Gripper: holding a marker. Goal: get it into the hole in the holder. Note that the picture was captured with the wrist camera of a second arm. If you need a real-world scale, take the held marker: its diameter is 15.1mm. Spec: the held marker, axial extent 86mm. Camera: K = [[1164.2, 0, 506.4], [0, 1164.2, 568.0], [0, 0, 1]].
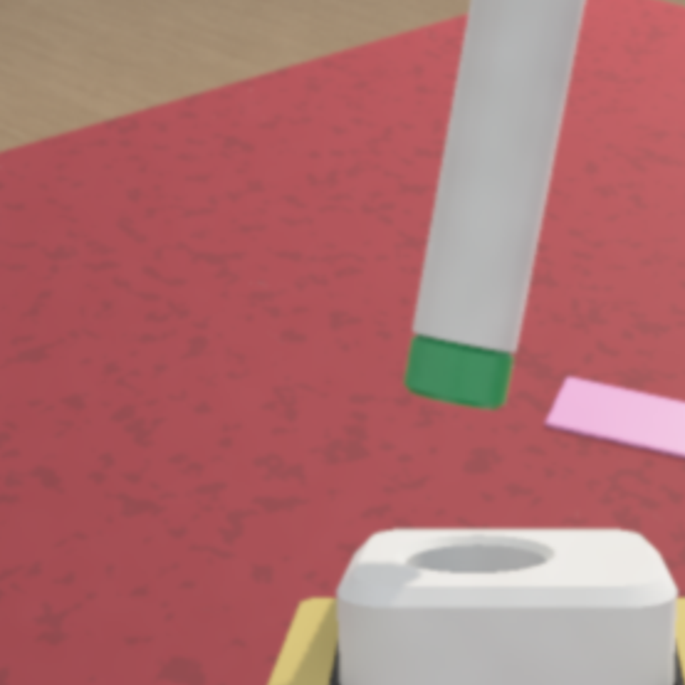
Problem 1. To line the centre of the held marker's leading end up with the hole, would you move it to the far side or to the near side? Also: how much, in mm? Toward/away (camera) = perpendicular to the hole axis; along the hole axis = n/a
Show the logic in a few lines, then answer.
Leading end at (453, 400), hole at (475, 553)
Gap along the axis ≈ 22.5 mm
Pushed straight in, it lands at (454, 550)
Its miss has a component of 2.8 px to the far side
Scale that way ≈ 1.63 px/mm
Offset = 2.8 / 1.63 = 1.7 mm
Answer: near side, 1.7 mm
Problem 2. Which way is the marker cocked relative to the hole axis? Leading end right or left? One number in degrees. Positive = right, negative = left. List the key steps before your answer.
Leading end at (453, 400)
50 mm back along its center line: (521, 38)
If it were straight, that would be at (448, 27)
The difference has a component of 72.6 px right
At about 7.38 px/mm, that's 72.6 / 7.38 = 9.8 mm
Its tail end leans asin(9.8 / 50) = 11° that way, so its leading end points left
Answer: -11
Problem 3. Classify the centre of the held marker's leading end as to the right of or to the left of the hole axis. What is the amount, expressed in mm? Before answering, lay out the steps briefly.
Leading end at (453, 400), hole at (475, 553)
Gap along the axis ≈ 22.5 mm
Pushed straight in, it lands at (454, 550)
Its miss has a component of 20.8 px left
Scale that way ≈ 6.68 px/mm
Offset = 20.8 / 6.68 = 3.1 mm
Answer: left, 3.1 mm
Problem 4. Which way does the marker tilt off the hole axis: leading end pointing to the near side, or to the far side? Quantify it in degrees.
near side, 2 degrees
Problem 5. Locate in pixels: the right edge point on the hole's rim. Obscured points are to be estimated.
(546, 552)
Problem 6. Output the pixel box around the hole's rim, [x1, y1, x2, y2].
[404, 536, 546, 571]
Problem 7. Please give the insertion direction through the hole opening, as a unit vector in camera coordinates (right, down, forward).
[0.00, 0.97, 0.26]
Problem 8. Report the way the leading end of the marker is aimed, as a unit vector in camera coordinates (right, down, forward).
[-0.20, 0.96, 0.21]
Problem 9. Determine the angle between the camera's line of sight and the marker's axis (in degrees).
85 degrees
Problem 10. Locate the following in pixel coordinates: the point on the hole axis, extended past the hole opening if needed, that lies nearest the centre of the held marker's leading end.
(474, 401)
